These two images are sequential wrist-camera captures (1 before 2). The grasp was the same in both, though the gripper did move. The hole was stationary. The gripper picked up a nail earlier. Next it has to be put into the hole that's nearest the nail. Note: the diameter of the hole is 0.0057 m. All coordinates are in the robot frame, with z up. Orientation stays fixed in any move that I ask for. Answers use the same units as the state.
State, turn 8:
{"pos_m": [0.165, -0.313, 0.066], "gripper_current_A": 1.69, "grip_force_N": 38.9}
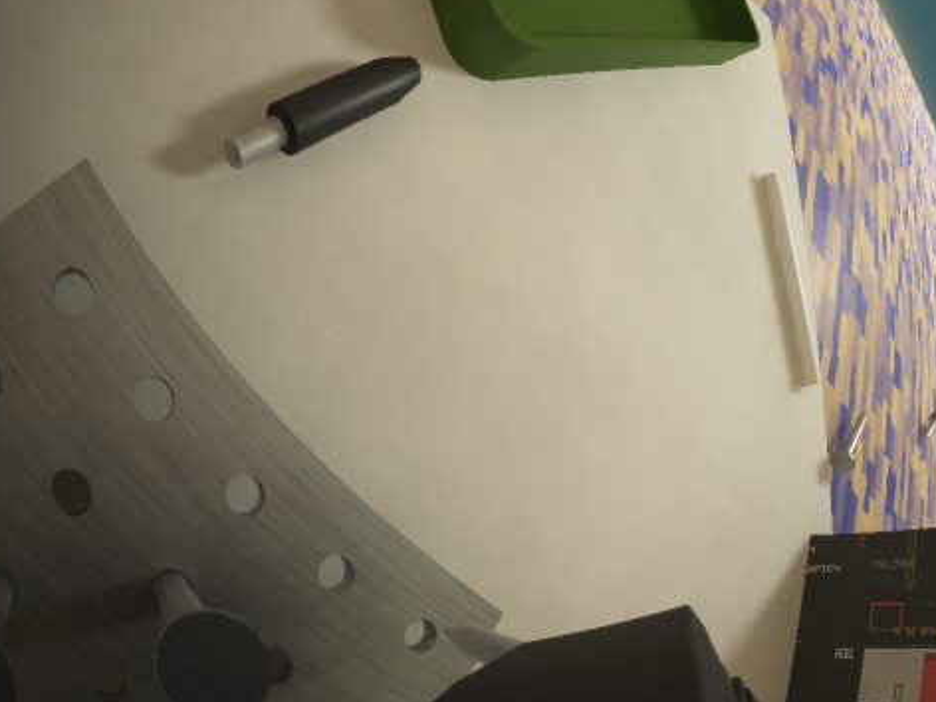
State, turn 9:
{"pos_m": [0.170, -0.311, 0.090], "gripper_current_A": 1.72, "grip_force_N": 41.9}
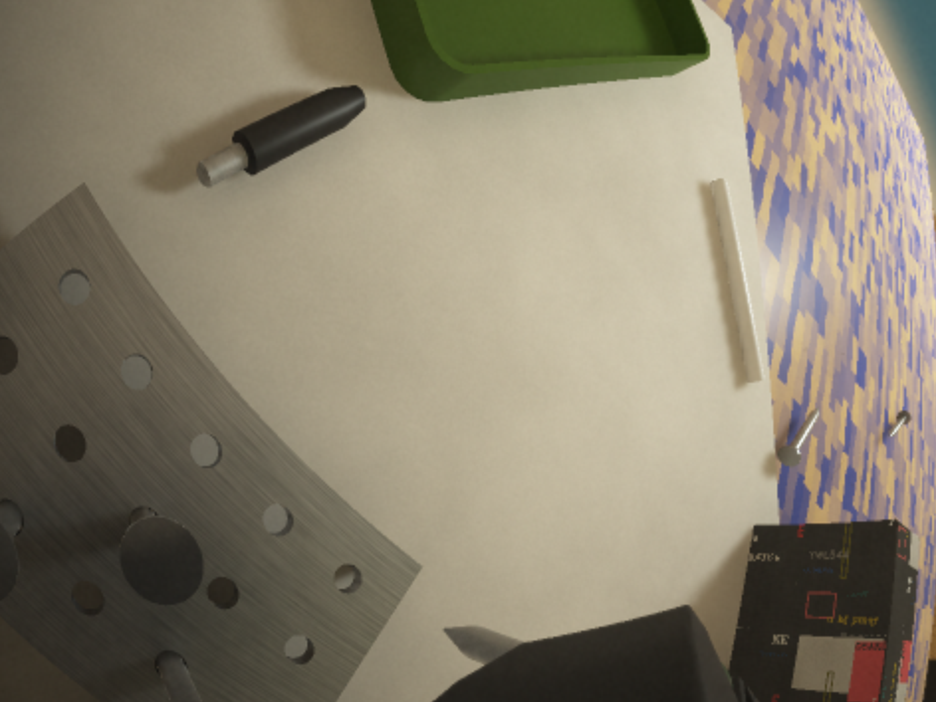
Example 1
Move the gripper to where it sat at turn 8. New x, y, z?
[0.165, -0.313, 0.066]

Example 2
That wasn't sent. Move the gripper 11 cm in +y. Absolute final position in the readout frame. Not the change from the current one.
[0.170, -0.201, 0.090]

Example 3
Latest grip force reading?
41.9 N
